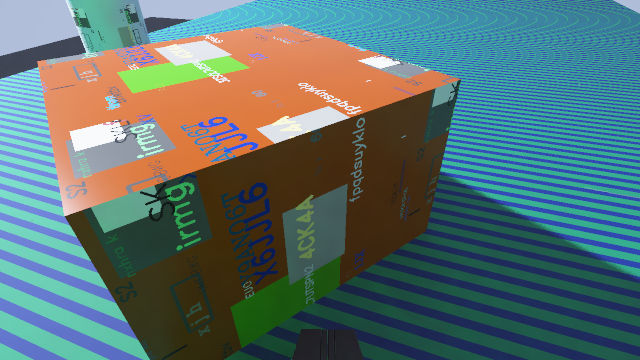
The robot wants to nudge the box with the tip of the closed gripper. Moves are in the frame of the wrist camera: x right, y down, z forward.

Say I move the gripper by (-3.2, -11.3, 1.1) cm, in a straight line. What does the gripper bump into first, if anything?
The box

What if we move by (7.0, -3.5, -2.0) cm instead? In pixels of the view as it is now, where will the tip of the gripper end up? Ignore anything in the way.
(536, 265)
